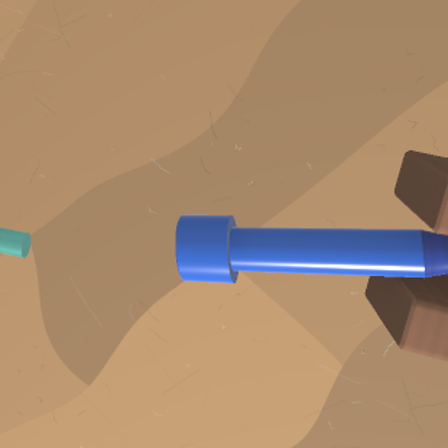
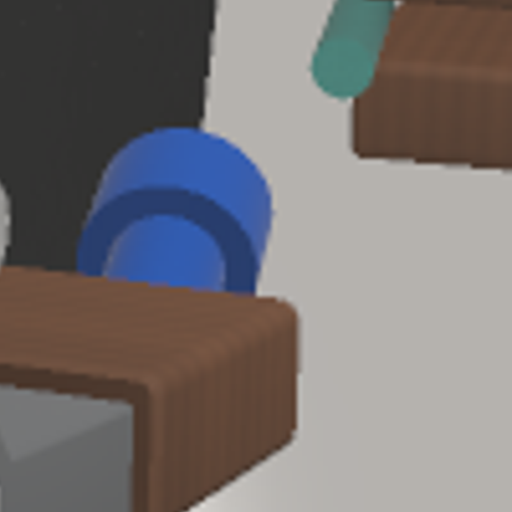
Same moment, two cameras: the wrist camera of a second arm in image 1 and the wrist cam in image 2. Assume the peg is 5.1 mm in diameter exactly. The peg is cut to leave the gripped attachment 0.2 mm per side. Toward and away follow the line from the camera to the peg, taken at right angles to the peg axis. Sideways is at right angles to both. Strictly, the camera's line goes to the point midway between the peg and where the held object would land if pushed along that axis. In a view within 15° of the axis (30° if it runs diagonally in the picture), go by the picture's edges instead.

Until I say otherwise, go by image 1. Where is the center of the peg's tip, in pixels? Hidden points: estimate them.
x=26, y=245

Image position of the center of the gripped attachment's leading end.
x=182, y=247

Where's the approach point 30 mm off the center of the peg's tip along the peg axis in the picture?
x=178, y=275

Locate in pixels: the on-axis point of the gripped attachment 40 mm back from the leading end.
x=423, y=253

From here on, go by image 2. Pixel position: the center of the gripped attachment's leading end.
x=186, y=205

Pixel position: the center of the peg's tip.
x=342, y=68

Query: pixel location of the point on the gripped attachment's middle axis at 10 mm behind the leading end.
x=165, y=272

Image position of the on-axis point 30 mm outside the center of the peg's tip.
x=303, y=178

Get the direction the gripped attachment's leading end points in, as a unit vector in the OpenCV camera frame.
[0.16, -0.40, 0.90]

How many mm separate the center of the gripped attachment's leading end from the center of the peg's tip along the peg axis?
28.8 mm

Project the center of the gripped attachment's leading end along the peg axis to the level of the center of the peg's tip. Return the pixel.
x=236, y=97

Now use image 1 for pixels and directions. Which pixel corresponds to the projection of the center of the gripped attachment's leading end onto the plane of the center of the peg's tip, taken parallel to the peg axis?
x=42, y=221

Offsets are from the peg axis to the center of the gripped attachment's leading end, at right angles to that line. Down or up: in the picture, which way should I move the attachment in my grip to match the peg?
down

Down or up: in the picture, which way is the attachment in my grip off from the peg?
up

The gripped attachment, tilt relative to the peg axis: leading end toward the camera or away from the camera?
Away

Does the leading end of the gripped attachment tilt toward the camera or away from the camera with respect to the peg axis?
Away

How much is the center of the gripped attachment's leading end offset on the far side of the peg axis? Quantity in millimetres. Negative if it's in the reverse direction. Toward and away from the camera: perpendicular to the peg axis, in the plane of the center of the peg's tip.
7.2

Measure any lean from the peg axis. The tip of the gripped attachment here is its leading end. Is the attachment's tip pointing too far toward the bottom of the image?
Yes

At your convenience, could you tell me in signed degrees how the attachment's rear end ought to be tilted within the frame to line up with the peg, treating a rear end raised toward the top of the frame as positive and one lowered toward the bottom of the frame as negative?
-9°

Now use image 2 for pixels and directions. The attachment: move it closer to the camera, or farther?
Closer

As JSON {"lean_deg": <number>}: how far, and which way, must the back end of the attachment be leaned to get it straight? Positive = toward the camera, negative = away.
{"lean_deg": 9}

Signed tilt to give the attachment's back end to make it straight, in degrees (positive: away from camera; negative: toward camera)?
-9°
